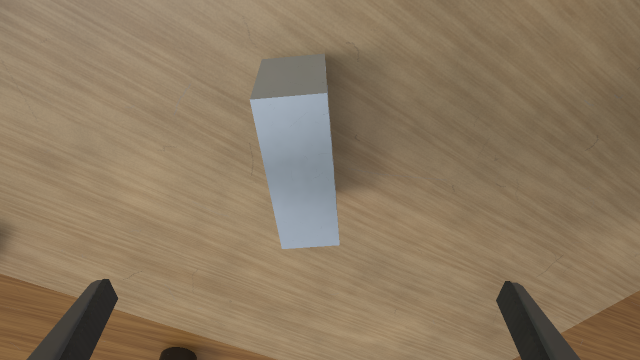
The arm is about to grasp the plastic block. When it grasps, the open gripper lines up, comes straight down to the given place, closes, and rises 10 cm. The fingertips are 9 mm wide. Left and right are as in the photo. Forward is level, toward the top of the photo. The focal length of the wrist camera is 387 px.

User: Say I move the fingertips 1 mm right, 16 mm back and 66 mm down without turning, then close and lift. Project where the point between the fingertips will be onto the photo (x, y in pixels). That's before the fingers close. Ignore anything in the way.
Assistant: (313, 186)

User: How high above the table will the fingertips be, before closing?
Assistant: 19 mm

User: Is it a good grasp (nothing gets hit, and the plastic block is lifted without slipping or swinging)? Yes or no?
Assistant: Yes
